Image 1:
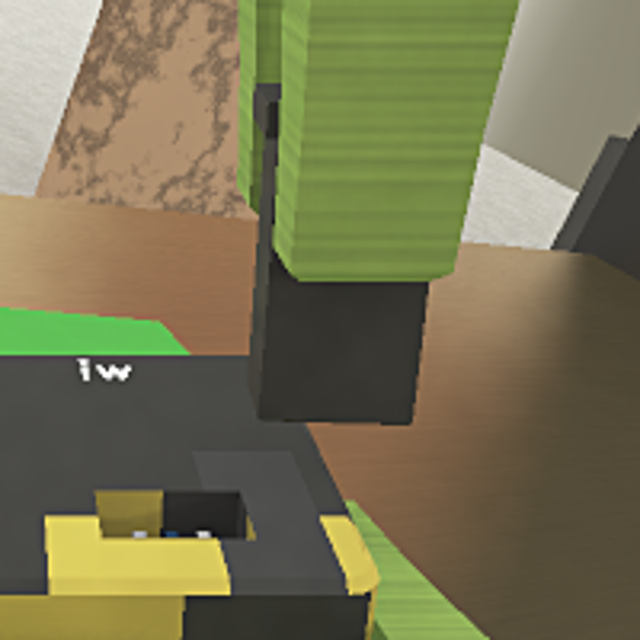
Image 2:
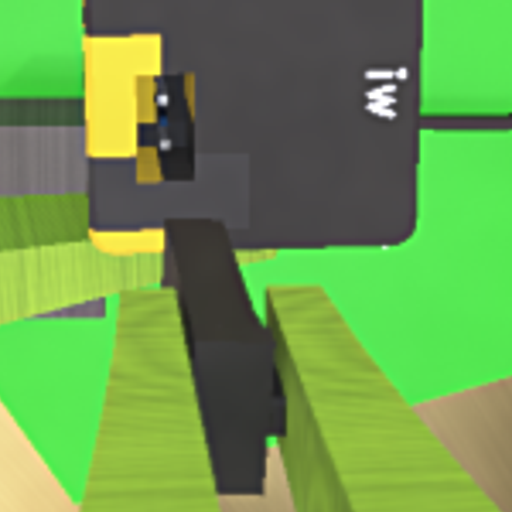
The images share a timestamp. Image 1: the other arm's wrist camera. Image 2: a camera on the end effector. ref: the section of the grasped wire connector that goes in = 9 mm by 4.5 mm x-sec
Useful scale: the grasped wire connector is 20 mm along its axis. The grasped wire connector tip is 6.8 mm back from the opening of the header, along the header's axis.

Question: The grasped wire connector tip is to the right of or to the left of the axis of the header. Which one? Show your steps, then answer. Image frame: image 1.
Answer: Tip at [326, 406], header at [172, 513]
Gap along the axis ≈ 6.8 mm
Pushed straight in, it lands at [316, 501]
Its miss has a component of 142.5 px to the right
Scale that way ≈ 16.49 px/mm
Offset = 142.5 / 16.49 = 8.6 mm
Answer: Right
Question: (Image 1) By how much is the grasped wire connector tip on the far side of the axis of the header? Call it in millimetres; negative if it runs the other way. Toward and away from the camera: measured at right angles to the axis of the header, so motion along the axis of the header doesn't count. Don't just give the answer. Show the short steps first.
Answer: Image 1: tip at [326, 406], header at [172, 513]
Image 2: tip at [189, 270], header at [165, 128]
Let g be the gap along the axis, d the offset away from image 1's camera, and s the offset to the right in image 1
s ≈ 8.6 mm
In image 1 it looks 7.2 mm out along the axis: 0.81 g + 0.58 d - 0.04 s = 7.2
In image 2 it looks -0.6 mm across the axis (right is positive): 0.9 d - 0.44 s = -0.6
Solving: g = 6.8 mm, d = 3.5 mm
Answer: 3.5
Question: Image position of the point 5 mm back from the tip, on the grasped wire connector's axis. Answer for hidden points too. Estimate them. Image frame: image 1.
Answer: [333, 332]
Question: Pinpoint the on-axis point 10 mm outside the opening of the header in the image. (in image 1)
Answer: [181, 370]
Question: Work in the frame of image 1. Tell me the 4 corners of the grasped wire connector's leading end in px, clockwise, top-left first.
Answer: [246, 386], [391, 391], [412, 428], [257, 423]
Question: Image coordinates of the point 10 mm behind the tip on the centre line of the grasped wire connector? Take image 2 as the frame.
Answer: [207, 337]
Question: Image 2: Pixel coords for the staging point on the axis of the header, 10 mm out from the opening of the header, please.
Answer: [176, 176]
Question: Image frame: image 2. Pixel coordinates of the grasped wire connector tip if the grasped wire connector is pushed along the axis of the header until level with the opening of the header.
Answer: [181, 232]
